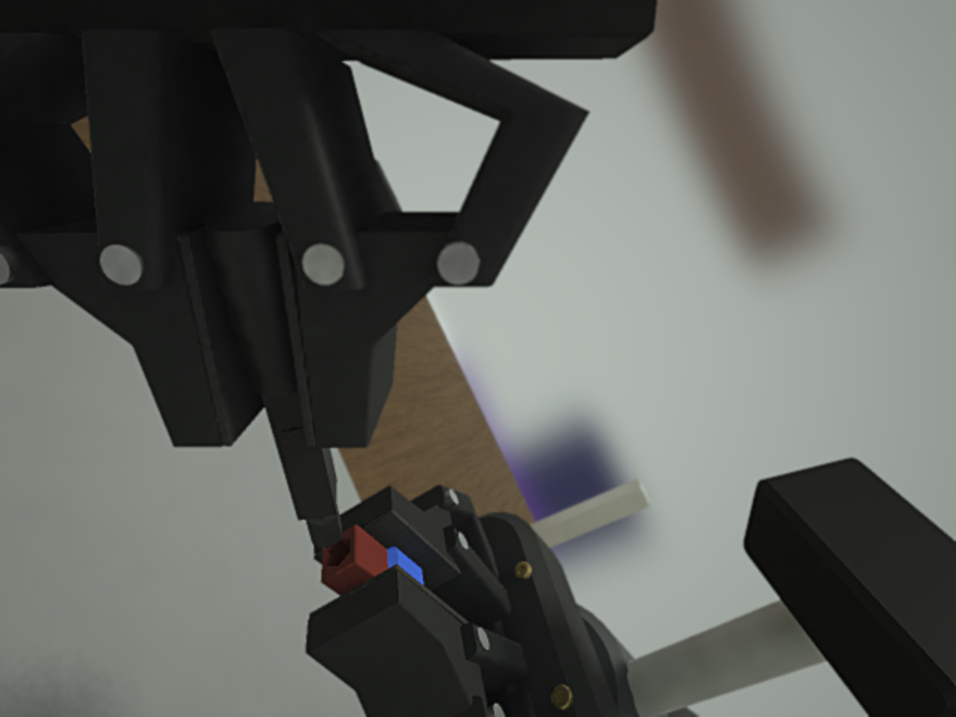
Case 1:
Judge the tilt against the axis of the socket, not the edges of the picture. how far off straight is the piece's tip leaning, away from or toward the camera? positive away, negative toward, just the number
+20°
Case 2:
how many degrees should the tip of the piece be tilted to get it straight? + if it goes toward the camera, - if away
+20°
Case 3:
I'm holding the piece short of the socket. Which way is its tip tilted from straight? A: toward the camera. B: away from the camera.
B
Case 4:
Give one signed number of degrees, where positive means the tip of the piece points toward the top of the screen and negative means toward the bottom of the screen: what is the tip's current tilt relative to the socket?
-22
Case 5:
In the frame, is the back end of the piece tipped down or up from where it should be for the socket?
up
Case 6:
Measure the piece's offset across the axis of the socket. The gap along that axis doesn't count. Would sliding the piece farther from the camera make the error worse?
No
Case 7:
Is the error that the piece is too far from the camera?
No
